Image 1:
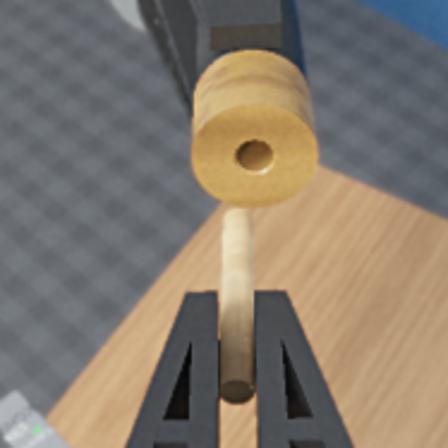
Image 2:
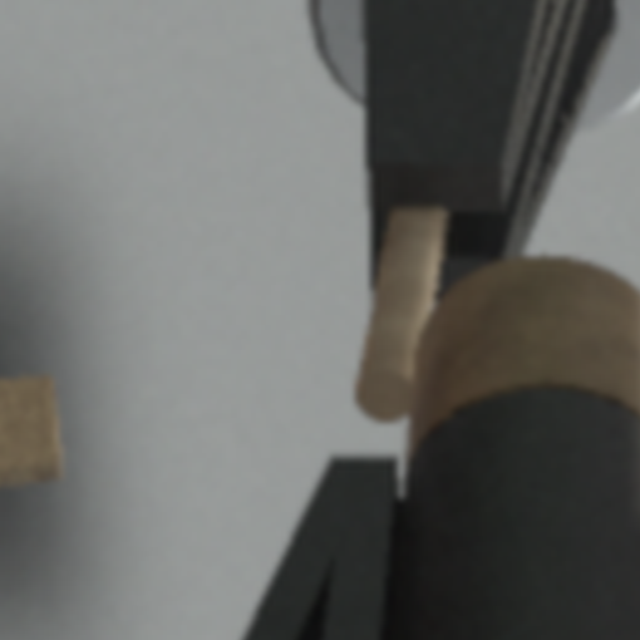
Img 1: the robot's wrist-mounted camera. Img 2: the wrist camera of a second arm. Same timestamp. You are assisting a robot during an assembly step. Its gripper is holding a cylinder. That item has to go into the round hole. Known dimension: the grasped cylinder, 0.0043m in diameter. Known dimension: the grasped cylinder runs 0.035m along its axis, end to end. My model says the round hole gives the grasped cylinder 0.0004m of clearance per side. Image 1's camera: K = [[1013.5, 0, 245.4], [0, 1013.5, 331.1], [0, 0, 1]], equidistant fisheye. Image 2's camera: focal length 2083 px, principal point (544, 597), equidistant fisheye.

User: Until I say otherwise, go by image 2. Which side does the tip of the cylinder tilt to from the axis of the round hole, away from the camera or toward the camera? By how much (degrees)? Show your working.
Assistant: Tip at (385, 396)
20 mm back along its center line: (411, 257)
If it were straight, that would be at (402, 252)
The difference has a component of 4.1 px away from the camera
At about 11.62 px/mm, that's 4.1 / 11.62 = 0.4 mm
Its back end leans asin(0.4 / 20) = 1° that way, so its tip points toward the camera
Answer: 1 degree toward
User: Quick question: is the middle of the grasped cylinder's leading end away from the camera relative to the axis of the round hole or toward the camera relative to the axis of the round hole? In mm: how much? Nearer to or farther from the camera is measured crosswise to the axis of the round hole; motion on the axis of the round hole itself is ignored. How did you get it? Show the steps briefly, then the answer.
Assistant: Image 2: tip at (385, 396), round hole at (544, 369)
Image 1: tip at (238, 220), round hole at (254, 157)
Let g be the gap along the axis, d the offset away from image 2's camera, and s the offset to the right in image 2
s ≈ -10.5 mm
In image 2 it looks -1.8 mm out along the axis: 0.53 g - 0.85 d - 0.06 s = -1.8
In image 1 it looks -2.7 mm across the axis (right is positive): -1.0 d - 0.03 s = -2.7
Solving: g = 0.3 mm, d = 3.0 mm
Answer: 3.0 mm away
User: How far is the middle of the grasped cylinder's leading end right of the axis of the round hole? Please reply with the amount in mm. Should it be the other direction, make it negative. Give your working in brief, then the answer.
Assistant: Tip at (385, 396), round hole at (544, 369)
Gap along the axis ≈ 0.2 mm
Pushed straight in, it lands at (384, 398)
Its miss has a component of 157.7 px left
Scale that way ≈ 15.05 px/mm
Offset = 157.7 / 15.05 = 10.5 mm
Answer: -10.5
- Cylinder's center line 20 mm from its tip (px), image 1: (237, 311)
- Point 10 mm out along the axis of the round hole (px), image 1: (256, 200)
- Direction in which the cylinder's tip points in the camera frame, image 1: [0.00, -0.66, 0.75]
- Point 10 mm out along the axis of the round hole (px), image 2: (544, 293)
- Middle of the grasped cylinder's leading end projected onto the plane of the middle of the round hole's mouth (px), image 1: (238, 219)
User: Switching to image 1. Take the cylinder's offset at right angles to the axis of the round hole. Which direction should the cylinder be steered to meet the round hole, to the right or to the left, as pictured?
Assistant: It should be steered to the right.
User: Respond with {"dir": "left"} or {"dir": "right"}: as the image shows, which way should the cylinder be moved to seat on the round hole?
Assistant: {"dir": "right"}
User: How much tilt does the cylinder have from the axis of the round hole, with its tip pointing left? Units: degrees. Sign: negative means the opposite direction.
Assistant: -1
